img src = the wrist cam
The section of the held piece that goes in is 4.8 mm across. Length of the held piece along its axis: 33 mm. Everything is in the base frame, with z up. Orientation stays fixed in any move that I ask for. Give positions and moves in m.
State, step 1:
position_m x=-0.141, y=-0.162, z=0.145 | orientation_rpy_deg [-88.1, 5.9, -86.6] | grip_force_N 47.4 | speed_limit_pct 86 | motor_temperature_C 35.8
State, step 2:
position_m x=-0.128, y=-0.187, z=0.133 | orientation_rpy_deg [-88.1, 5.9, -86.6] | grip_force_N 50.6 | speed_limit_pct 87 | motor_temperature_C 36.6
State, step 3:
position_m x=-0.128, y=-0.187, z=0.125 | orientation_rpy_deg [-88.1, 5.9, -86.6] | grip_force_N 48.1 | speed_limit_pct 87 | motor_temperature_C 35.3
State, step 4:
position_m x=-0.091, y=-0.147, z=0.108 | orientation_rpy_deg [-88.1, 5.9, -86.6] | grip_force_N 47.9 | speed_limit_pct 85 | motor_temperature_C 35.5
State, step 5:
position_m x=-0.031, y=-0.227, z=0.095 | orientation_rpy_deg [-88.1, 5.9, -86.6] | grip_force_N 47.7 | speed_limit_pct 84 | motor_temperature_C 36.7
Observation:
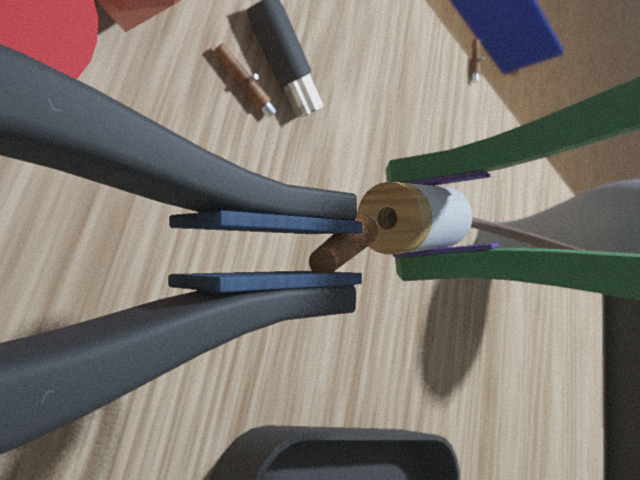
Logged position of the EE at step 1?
x=-0.141, y=-0.162, z=0.145

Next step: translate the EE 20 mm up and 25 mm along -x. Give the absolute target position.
x=-0.056, y=-0.227, z=0.115
